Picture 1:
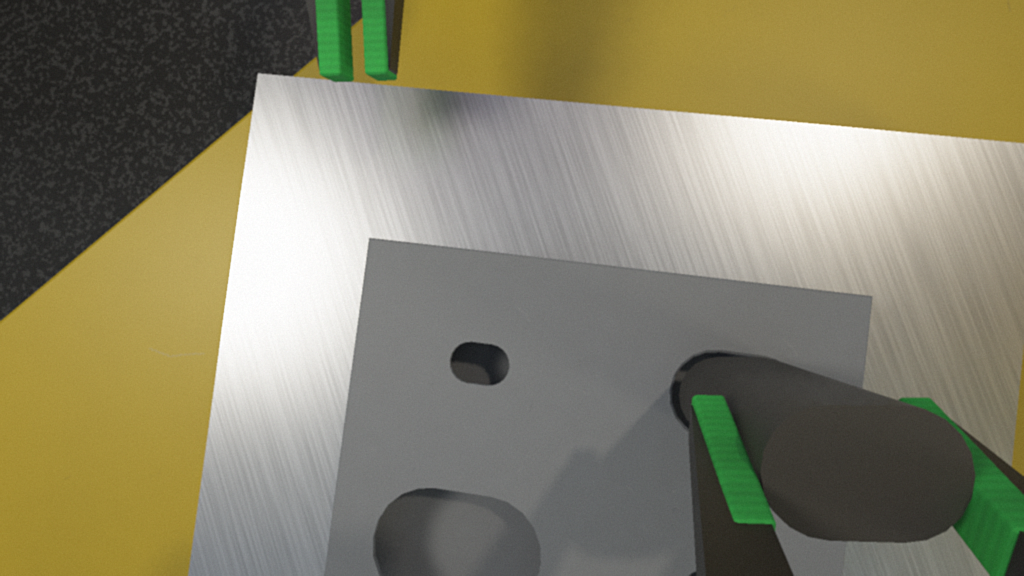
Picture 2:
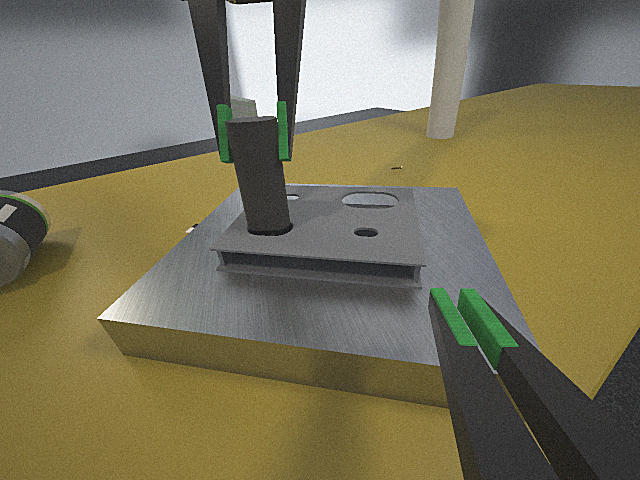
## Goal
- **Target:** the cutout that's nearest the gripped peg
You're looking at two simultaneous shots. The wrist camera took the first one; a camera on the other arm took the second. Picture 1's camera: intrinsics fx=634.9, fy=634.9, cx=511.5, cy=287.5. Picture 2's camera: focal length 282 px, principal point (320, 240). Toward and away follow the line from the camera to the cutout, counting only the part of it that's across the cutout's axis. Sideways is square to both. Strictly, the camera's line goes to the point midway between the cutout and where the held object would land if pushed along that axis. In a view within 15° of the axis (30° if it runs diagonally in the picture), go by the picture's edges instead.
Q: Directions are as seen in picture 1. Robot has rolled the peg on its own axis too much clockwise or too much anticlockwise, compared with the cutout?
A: anticlockwise
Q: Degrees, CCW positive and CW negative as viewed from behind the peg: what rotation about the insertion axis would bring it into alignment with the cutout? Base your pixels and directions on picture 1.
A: -7.2°
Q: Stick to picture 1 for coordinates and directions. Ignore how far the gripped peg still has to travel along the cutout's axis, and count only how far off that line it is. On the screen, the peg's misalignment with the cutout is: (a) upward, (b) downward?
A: (a) upward
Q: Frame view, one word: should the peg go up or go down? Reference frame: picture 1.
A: down
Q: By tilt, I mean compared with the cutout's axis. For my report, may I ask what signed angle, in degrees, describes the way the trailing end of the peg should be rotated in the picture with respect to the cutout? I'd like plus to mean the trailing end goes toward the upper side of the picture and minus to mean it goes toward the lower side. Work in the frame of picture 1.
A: +1.7°
